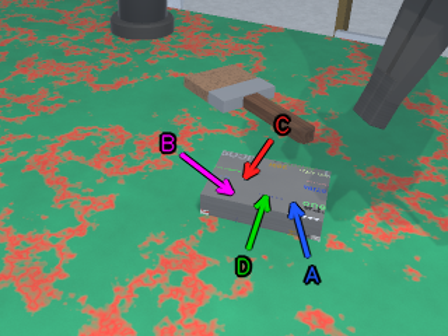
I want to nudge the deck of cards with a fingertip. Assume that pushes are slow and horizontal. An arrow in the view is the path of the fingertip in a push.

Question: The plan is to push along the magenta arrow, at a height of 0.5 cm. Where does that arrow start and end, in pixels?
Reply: From [182, 155] to [231, 192]

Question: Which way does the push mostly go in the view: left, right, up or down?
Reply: right

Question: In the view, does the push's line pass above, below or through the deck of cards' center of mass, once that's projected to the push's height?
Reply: Below it

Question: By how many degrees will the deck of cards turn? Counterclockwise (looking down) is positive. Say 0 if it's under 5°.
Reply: 16
